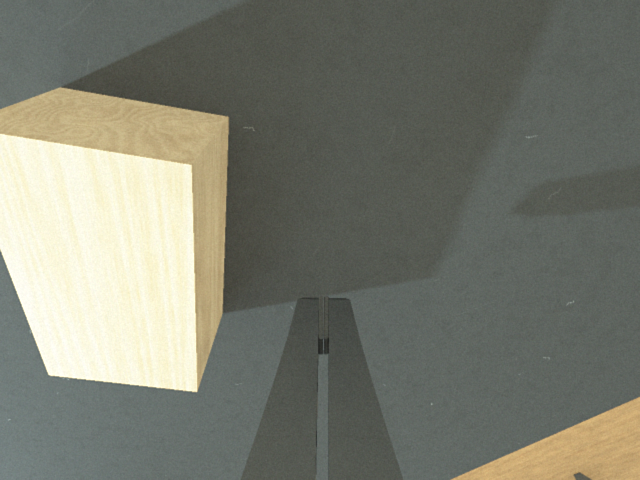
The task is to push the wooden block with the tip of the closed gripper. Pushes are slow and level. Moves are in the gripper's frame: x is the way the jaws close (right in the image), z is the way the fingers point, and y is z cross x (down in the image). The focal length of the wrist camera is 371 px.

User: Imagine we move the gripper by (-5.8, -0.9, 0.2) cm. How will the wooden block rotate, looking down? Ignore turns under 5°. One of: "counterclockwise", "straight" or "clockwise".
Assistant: straight

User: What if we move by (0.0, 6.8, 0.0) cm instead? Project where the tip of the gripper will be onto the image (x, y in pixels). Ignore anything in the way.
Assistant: (323, 383)

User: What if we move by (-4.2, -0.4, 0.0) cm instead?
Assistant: (198, 297)

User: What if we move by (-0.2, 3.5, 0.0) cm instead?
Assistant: (318, 351)

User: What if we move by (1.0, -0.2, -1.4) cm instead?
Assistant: (356, 340)
